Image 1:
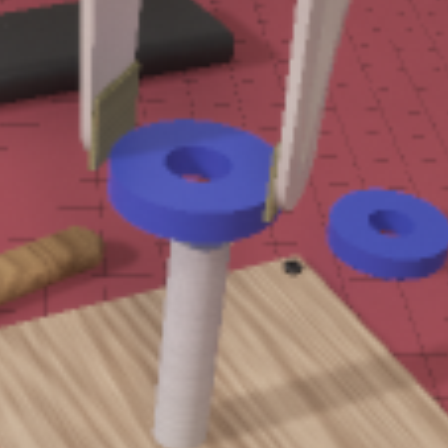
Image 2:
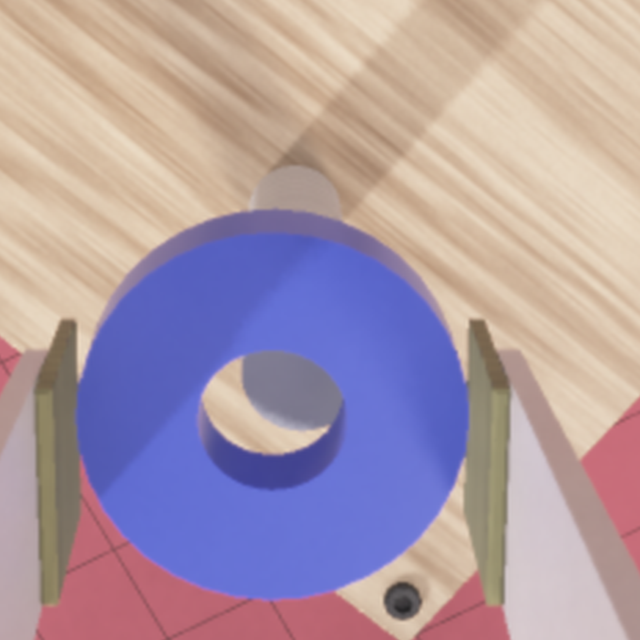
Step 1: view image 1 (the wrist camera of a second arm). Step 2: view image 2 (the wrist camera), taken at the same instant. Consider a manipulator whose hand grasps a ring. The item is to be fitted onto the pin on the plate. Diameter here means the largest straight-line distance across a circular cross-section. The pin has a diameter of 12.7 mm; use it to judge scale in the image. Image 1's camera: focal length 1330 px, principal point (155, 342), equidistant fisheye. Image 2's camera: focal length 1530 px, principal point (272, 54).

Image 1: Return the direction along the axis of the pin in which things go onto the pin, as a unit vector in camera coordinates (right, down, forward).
[-0.07, 0.77, 0.63]
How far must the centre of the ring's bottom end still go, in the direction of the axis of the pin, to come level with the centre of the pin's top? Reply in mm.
7.7 mm
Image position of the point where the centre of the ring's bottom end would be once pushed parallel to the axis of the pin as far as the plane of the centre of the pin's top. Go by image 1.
(191, 225)
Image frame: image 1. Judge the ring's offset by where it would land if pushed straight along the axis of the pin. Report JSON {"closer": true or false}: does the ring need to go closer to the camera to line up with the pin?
{"closer": true}
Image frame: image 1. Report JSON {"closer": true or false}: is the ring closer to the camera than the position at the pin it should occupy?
{"closer": false}
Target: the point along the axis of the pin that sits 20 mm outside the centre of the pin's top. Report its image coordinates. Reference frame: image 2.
(307, 462)
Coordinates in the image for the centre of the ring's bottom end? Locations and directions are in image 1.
(195, 194)
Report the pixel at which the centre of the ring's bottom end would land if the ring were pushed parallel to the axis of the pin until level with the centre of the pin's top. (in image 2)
(272, 356)
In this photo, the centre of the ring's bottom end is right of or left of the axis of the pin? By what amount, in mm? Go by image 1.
Left, 2.3 mm
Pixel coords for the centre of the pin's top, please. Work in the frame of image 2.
(302, 373)
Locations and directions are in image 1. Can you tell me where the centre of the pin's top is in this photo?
(202, 233)
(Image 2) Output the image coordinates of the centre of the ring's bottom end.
(272, 387)
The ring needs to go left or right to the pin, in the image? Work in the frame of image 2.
Right
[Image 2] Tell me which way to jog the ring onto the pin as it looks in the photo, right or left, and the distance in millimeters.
Right, 3.1 millimeters
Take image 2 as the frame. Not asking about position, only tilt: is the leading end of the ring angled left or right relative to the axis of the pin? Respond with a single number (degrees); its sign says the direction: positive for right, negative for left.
0
